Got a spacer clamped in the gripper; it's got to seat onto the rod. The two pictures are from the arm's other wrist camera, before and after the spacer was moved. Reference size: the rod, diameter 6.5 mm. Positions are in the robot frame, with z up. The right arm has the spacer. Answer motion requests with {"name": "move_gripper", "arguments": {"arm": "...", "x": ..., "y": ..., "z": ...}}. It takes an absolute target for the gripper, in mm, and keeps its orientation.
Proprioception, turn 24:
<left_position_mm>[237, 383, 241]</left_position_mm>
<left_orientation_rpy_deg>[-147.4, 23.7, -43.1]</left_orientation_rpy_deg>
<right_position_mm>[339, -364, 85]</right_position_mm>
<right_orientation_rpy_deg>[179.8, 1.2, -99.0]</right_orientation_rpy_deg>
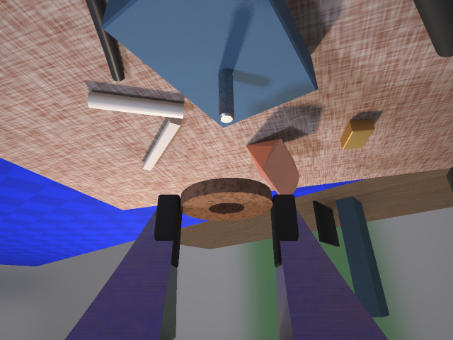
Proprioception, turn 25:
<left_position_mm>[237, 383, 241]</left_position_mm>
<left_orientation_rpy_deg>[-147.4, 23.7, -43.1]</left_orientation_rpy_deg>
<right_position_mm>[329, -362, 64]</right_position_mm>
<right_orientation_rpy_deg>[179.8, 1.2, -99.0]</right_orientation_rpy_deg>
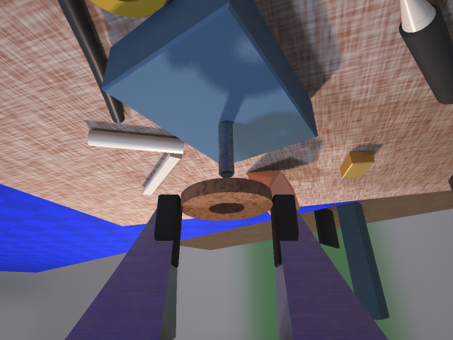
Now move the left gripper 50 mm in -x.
{"name": "move_gripper", "arguments": {"arm": "left", "x": 187, "y": 383, "z": 241}}

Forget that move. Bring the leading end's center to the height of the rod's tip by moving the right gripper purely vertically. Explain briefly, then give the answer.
Now at [329, -362, 64]
Move by [0, 0, -8]
x: 329 + 0 = 329
y: -362 + 0 = -362
z: 64 - 8 = 56
Answer: {"name": "move_gripper", "arguments": {"arm": "right", "x": 329, "y": -362, "z": 56}}
